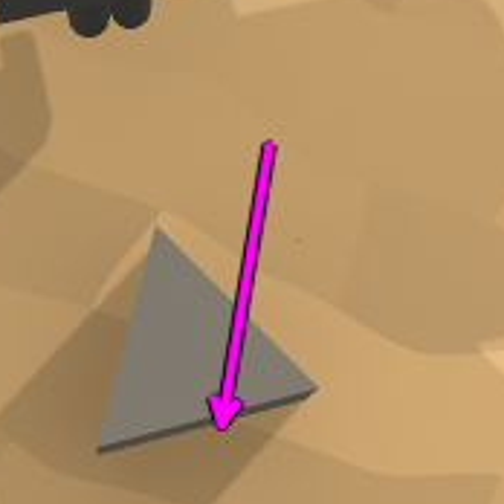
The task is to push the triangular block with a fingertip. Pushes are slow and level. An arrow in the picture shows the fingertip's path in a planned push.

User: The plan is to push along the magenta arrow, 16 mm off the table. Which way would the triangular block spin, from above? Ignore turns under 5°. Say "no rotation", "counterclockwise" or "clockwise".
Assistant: clockwise
